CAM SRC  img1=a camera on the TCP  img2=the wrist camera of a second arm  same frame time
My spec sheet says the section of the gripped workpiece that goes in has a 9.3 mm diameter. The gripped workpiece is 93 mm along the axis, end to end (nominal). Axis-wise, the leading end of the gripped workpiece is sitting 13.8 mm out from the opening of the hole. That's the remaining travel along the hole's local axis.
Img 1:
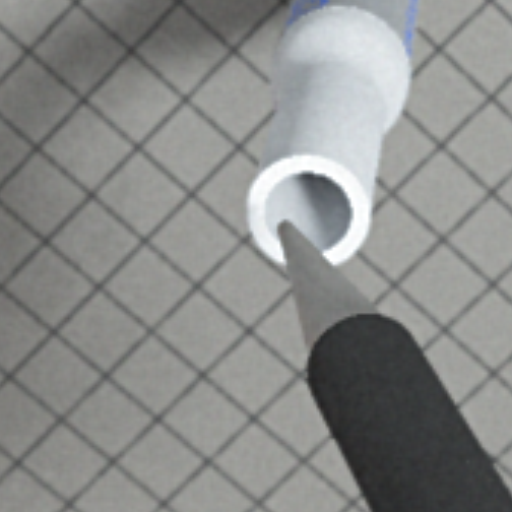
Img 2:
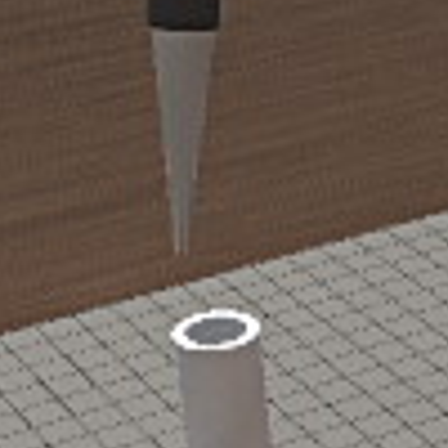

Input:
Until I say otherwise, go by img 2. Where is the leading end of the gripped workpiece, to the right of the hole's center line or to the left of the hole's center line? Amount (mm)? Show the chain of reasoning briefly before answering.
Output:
Leading end at (180, 252), hole at (215, 330)
Gap along the axis ≈ 13.8 mm
Pushed straight in, it lands at (191, 332)
Its miss has a component of 24.7 px left
Scale that way ≈ 6.35 px/mm
Offset = 24.7 / 6.35 = 3.9 mm
=> 3.9 mm left
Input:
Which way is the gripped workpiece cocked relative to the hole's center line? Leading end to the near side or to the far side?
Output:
near side
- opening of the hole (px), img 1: (308, 212)
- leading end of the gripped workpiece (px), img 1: (284, 227)
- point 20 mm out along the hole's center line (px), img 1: (292, 283)
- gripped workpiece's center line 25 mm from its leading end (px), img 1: (338, 323)
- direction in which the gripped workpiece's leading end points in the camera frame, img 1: [-0.30, -0.37, 0.88]
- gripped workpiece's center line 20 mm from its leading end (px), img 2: (182, 122)
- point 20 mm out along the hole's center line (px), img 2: (201, 214)
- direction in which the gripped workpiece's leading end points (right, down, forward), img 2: [-0.06, 0.97, 0.25]
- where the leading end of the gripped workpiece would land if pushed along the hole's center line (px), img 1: (296, 182)
